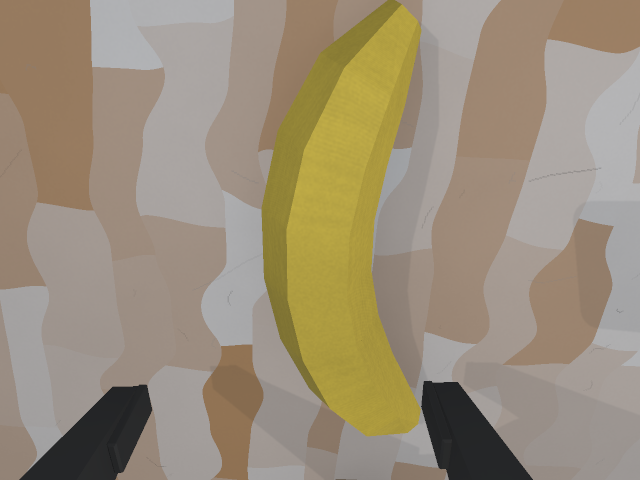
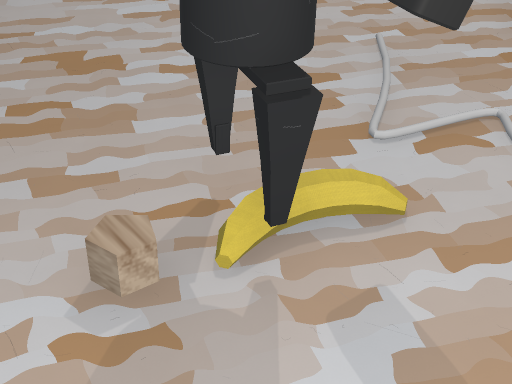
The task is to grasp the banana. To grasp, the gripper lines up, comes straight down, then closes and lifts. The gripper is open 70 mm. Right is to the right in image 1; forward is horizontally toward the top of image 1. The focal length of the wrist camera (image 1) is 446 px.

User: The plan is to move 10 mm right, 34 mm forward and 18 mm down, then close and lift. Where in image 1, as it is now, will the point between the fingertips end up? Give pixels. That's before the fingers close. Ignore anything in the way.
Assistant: (324, 244)

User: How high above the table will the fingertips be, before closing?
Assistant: 5 mm

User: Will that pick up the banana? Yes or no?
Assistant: Yes

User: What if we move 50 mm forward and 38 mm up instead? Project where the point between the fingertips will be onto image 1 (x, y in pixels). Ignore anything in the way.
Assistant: (255, 300)

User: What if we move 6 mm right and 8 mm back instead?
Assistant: (308, 419)

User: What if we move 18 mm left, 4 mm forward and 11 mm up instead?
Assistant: (206, 415)
